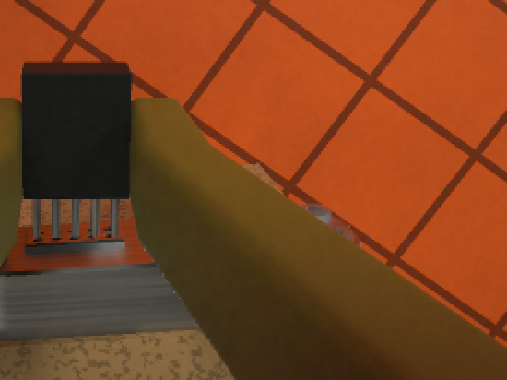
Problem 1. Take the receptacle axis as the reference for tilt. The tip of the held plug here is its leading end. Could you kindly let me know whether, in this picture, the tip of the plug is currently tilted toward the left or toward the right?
The tip is tilted toward the left.
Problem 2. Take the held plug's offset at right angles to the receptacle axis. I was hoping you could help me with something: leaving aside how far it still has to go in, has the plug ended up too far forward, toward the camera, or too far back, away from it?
forward
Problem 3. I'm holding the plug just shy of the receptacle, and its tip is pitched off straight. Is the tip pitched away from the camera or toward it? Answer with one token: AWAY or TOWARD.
AWAY
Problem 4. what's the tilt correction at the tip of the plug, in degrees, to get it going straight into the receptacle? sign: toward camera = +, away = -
+4°
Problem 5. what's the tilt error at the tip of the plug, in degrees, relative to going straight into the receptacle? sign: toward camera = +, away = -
-4°
